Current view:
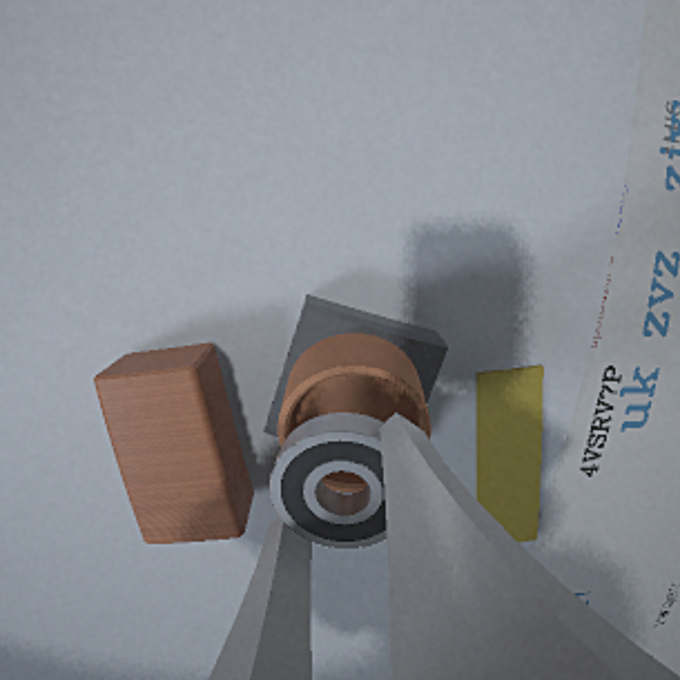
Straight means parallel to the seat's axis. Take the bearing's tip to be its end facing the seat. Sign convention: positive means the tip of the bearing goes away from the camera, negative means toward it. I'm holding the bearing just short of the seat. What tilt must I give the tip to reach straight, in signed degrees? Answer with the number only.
-4
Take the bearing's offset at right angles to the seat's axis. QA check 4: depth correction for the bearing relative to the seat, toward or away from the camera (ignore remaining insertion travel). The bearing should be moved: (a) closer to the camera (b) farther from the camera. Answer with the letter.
a
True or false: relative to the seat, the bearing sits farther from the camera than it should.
True
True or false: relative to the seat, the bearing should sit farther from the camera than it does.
False
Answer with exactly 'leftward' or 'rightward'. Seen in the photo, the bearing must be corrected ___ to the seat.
rightward
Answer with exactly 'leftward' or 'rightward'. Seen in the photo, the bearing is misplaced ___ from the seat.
leftward
